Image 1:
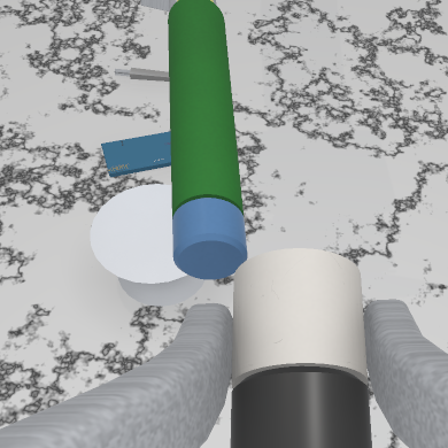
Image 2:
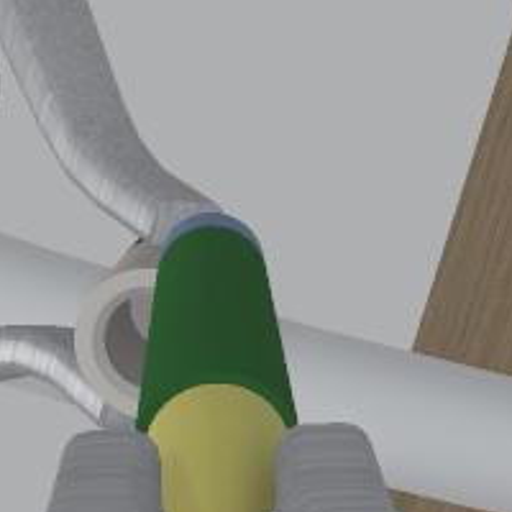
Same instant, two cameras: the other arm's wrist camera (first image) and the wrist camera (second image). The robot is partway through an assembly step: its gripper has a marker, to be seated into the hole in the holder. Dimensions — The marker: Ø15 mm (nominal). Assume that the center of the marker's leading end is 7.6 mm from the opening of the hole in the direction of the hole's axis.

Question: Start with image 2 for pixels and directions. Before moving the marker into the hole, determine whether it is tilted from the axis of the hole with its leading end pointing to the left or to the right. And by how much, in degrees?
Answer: left, 9.7°
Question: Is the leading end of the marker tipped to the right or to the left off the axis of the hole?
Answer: left
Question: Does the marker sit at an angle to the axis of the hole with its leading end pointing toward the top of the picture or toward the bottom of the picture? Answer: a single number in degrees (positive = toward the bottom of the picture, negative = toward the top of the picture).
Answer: 3.0
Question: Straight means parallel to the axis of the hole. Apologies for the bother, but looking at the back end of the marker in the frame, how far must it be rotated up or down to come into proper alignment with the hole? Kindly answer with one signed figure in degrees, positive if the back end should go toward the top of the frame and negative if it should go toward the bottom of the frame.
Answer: -3.0°
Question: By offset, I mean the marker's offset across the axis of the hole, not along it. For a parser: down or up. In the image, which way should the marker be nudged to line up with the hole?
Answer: down
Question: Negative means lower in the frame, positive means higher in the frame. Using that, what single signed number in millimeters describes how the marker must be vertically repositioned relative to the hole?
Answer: -15 mm
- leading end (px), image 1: x=211, y=261
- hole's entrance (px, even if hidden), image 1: x=297, y=279
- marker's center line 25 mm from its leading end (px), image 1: x=205, y=172
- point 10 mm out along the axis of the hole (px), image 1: x=296, y=234
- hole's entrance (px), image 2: x=152, y=346
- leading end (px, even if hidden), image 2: x=211, y=264
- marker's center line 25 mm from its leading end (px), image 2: x=212, y=306
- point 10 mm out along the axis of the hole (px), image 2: x=138, y=367
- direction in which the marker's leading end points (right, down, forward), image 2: [-0.04, -0.37, 0.93]
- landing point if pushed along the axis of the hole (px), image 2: x=219, y=251
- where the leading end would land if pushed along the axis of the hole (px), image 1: x=209, y=294
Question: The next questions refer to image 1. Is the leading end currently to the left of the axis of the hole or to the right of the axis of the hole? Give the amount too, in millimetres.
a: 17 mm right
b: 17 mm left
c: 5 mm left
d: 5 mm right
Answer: b
